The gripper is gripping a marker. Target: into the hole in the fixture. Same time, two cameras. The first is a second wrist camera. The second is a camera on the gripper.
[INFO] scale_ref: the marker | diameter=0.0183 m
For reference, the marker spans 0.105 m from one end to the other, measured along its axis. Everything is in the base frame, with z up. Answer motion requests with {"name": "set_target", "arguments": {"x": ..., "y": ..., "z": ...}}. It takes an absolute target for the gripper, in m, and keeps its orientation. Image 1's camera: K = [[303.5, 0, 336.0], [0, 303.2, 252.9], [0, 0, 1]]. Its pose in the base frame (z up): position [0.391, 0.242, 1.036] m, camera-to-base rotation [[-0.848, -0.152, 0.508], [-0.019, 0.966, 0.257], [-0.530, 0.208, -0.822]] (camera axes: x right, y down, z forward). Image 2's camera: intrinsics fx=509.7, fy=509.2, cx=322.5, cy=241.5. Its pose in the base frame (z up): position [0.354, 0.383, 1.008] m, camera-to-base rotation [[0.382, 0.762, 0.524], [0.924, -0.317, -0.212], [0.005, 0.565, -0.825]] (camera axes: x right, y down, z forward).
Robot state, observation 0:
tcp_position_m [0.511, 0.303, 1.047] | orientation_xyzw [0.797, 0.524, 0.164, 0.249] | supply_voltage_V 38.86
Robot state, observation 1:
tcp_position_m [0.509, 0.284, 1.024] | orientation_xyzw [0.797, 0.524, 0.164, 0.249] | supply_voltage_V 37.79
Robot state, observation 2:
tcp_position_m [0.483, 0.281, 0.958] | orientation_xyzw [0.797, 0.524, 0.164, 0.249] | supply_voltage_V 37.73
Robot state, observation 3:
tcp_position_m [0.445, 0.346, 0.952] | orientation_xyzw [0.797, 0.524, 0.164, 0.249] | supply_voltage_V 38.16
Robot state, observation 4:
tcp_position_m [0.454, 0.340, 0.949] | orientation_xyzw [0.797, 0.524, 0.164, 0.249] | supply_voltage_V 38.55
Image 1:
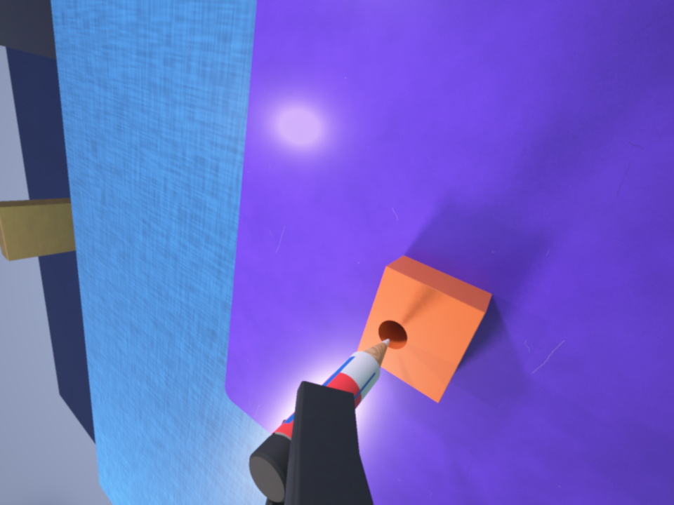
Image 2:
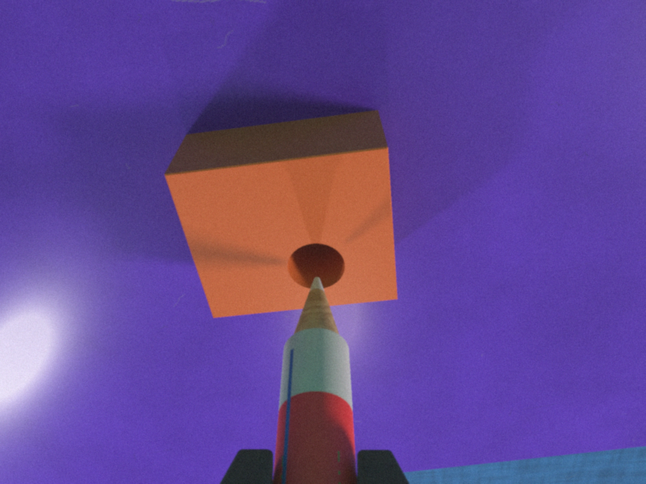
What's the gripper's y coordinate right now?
0.340 m
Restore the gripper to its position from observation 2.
{"name": "set_target", "arguments": {"x": 0.483, "y": 0.281, "z": 0.958}}
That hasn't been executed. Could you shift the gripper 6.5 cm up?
{"name": "set_target", "arguments": {"x": 0.454, "y": 0.340, "z": 1.014}}
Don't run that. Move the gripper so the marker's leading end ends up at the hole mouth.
{"name": "set_target", "arguments": {"x": 0.454, "y": 0.340, "z": 0.942}}
